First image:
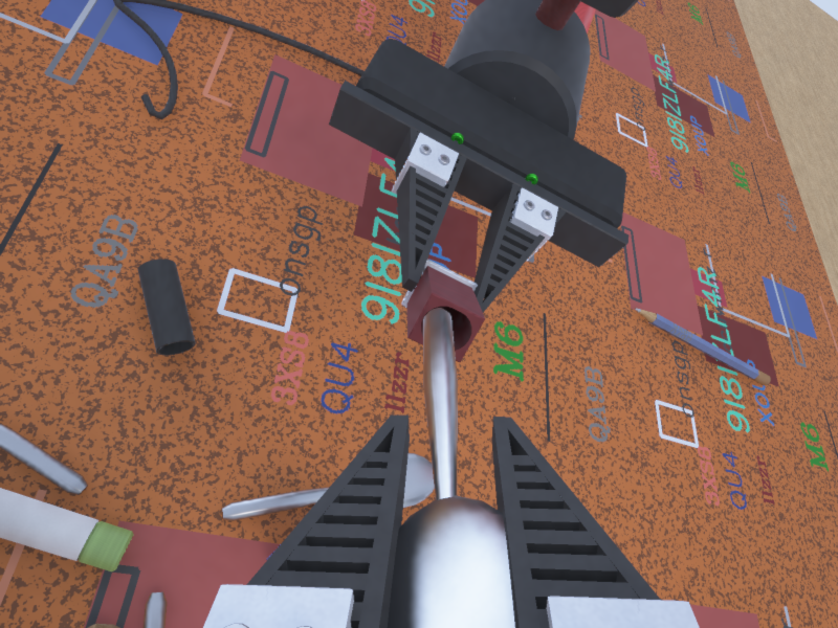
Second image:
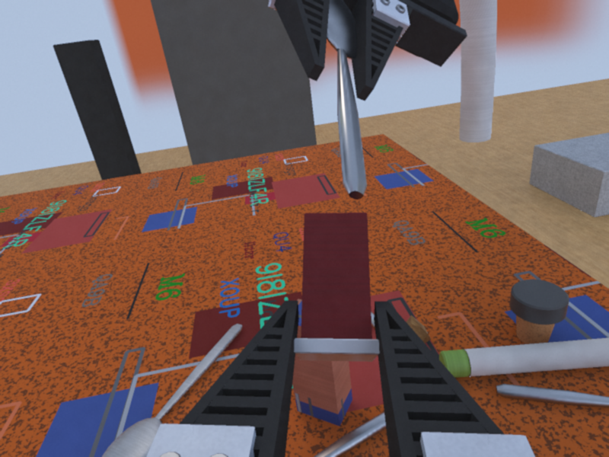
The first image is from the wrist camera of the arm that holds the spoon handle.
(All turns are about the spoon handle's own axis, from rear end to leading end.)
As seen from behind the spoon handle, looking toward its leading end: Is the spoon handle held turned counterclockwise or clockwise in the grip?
Counterclockwise
